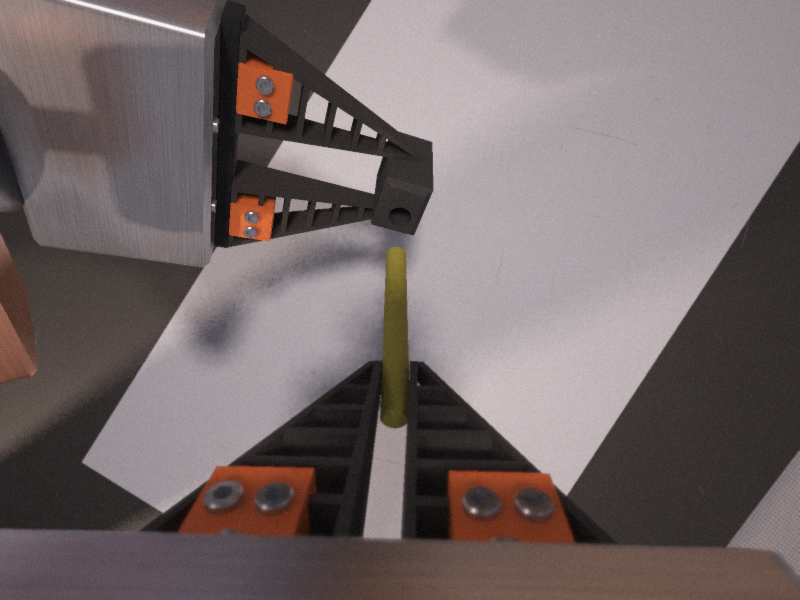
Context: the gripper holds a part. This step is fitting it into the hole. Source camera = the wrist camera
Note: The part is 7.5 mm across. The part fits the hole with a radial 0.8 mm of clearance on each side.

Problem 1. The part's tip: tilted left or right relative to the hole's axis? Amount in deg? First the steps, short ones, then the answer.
Tip at [396, 254]
50 mm back along its center line: [395, 345]
If it were straight, that would be at [389, 363]
The difference has a component of 4.9 px right
At about 3.33 px/mm, that's 4.9 / 3.33 = 1.5 mm
Its rear end leans asin(1.5 / 50) = 2° that way, so its tip points left
So: 2° left
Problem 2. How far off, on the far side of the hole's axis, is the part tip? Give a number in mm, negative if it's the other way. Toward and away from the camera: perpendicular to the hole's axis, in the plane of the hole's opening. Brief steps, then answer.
Tip at [396, 254], hole at [399, 216]
Gap along the axis ≈ 18.1 mm
Pushed straight in, it lands at [397, 224]
Its miss has a component of 7.6 px away from the camera
Scale that way ≈ 2.01 px/mm
Offset = 7.6 / 2.01 = 3.8 mm
So: 3.8
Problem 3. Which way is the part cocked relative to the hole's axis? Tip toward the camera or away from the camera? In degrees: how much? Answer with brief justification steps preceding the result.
Tip at [396, 254]
50 mm back along its center line: [395, 345]
If it were straight, that would be at [389, 363]
The difference has a component of 16.6 px toward the camera
At about 1.98 px/mm, that's 16.6 / 1.98 = 8.4 mm
Its rear end leans asin(8.4 / 50) = 10° that way, so its tip points away from the camera
So: 10° away
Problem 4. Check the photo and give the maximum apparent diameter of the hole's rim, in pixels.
23
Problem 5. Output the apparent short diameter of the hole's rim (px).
18
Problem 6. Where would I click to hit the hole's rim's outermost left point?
[388, 216]
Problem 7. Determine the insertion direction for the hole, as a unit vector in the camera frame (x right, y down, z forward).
[0.03, -0.74, 0.67]
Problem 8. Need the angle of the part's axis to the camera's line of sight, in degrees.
32
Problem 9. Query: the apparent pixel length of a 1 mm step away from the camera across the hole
2.0
